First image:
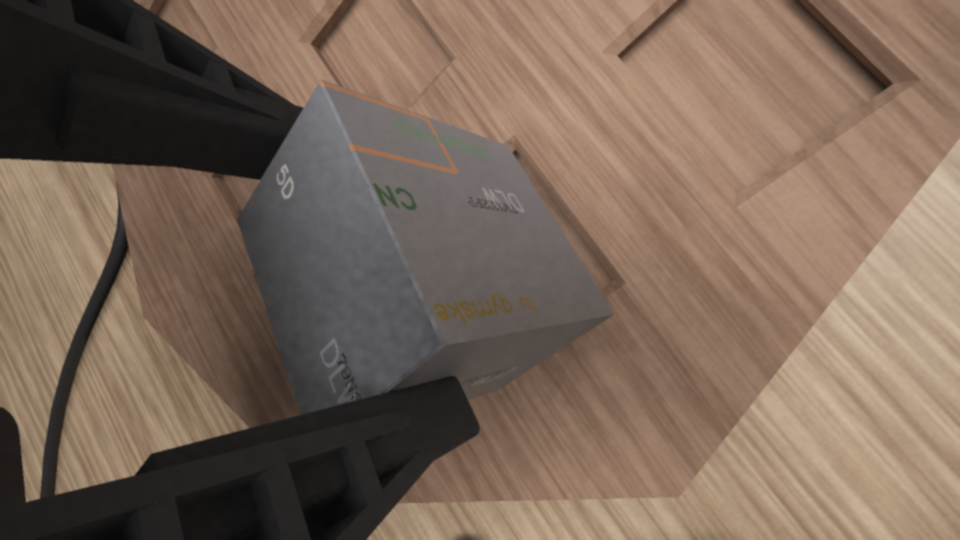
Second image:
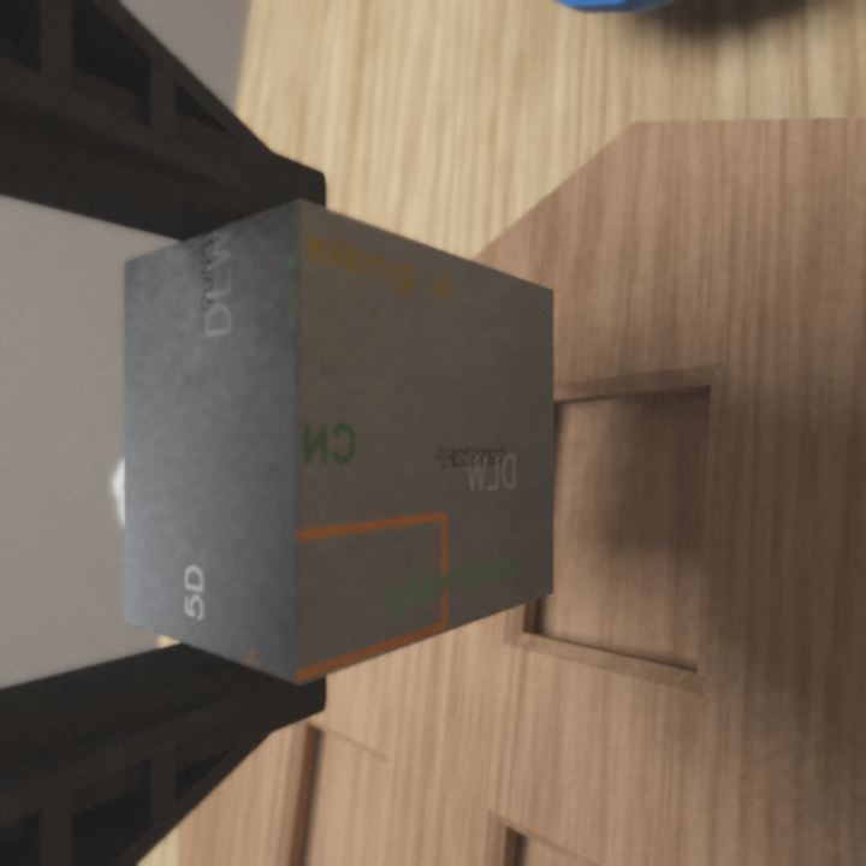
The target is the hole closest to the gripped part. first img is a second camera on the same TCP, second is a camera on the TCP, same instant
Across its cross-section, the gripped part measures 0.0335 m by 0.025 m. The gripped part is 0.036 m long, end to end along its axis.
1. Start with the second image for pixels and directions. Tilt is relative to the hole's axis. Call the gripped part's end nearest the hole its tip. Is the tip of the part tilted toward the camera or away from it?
away
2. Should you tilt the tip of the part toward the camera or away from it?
toward
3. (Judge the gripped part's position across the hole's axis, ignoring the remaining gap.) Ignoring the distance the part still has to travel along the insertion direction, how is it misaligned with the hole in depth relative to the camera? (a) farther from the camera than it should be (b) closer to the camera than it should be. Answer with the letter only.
a
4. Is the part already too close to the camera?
No
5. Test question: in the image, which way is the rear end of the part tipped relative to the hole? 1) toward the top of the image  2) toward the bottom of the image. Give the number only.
2
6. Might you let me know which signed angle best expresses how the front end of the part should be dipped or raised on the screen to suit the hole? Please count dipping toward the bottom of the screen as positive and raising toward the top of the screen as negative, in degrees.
+9°
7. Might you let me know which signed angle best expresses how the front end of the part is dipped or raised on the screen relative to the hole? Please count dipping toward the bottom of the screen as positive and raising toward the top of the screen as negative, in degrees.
-9°
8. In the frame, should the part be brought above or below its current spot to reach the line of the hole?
Below
